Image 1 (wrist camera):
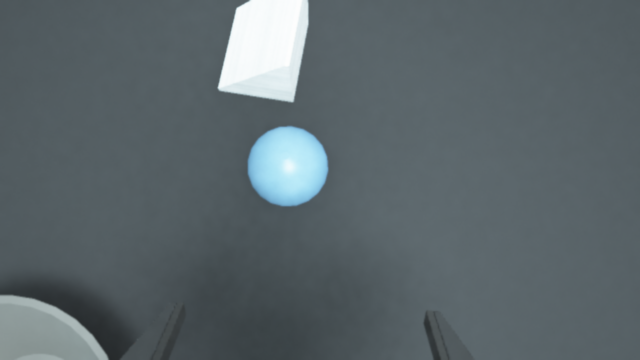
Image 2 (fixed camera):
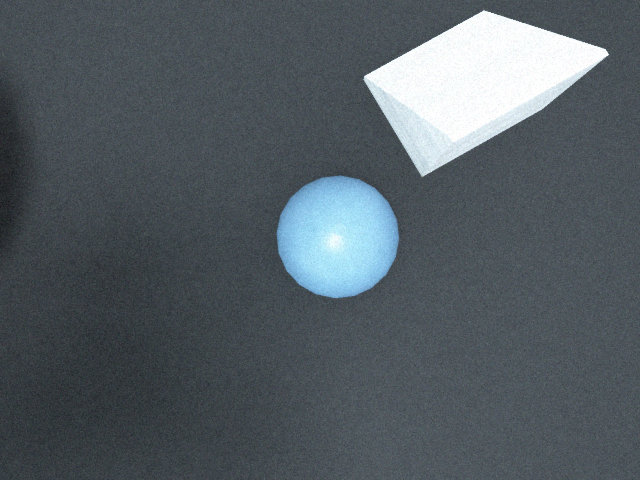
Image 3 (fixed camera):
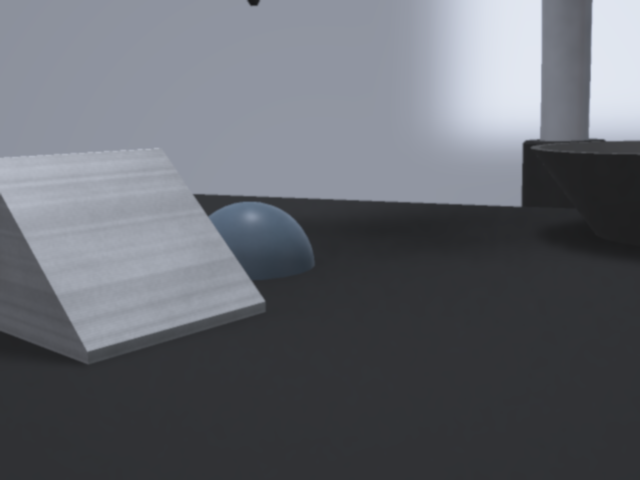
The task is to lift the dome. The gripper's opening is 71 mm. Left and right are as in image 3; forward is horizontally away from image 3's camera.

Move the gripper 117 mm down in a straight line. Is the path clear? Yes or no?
No
